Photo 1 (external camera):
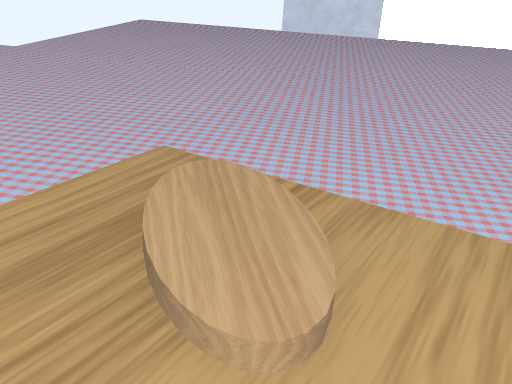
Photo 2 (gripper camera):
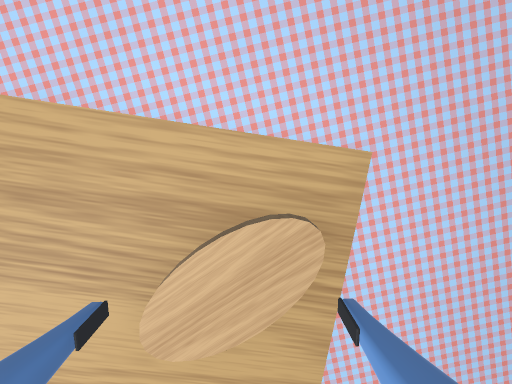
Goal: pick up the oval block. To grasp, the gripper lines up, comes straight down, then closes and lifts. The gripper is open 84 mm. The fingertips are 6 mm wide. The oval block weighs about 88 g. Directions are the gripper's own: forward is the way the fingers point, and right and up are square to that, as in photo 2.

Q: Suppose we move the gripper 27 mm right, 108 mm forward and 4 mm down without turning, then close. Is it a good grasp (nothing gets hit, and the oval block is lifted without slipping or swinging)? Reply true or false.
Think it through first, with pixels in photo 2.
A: Open fingertips: (218, 227) and (326, 226)
Their height above the table: 3 mm
Way in: clear.
The fingers overlap it by 10 mm from their tips.
They meet a corner or a slope.
That's too steep for friction to hold.
Answer: false

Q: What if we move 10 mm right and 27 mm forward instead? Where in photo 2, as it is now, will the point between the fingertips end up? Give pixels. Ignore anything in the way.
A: (250, 271)

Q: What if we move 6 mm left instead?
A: (208, 306)

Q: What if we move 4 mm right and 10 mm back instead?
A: (233, 323)

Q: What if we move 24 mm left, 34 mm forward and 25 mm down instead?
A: (185, 311)
